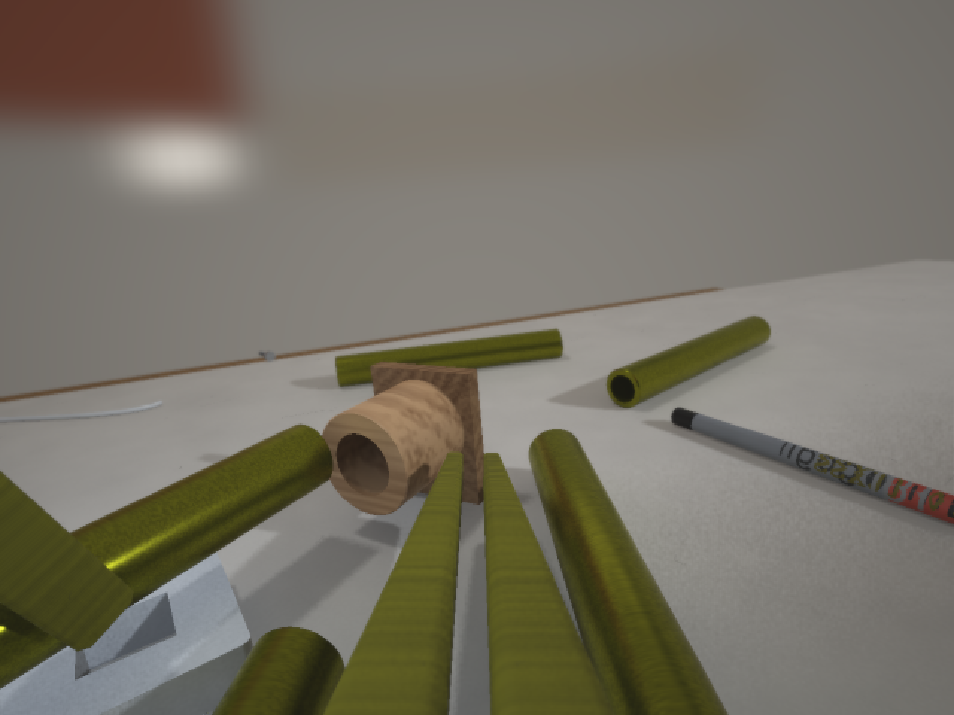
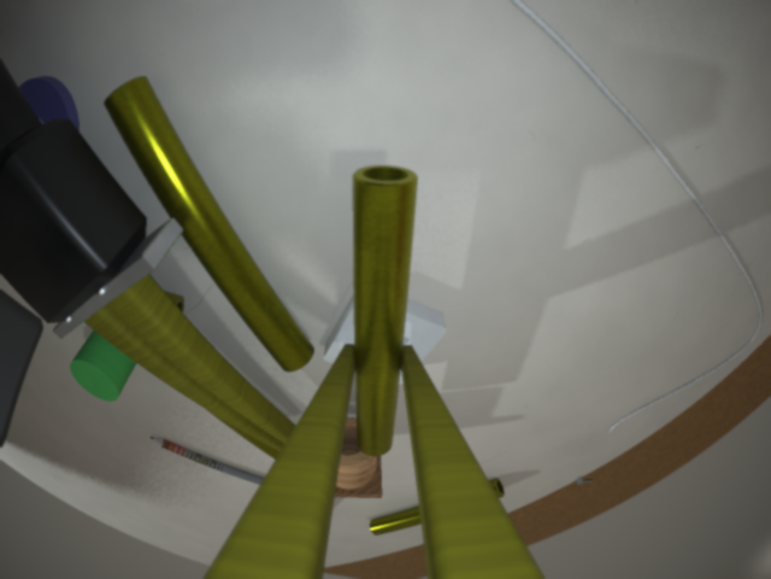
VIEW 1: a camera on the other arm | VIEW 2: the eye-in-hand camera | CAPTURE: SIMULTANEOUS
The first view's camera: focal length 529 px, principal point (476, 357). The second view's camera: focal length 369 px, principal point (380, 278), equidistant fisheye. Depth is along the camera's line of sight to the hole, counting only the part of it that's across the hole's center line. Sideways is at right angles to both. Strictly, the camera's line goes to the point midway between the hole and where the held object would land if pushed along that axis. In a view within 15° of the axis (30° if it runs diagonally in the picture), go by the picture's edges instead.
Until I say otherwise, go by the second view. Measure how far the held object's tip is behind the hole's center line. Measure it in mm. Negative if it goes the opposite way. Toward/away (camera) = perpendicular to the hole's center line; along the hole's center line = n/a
-3.6
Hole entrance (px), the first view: (361, 465)
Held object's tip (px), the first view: (308, 454)
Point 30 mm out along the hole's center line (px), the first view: (271, 523)
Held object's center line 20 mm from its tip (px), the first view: (245, 489)
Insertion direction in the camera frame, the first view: [0.48, -0.26, 0.84]
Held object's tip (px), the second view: (374, 441)
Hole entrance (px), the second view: (347, 440)
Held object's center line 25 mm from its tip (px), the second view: (376, 412)
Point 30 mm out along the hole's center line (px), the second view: (345, 406)
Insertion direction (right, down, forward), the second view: [-0.03, 0.83, 0.56]
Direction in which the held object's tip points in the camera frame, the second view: [-0.03, 0.83, 0.56]
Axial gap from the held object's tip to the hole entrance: 5.2 mm
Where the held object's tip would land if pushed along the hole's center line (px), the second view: (374, 446)
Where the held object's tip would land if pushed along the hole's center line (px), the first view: (322, 446)
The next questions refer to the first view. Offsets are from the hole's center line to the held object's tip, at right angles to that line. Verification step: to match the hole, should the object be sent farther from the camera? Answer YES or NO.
NO
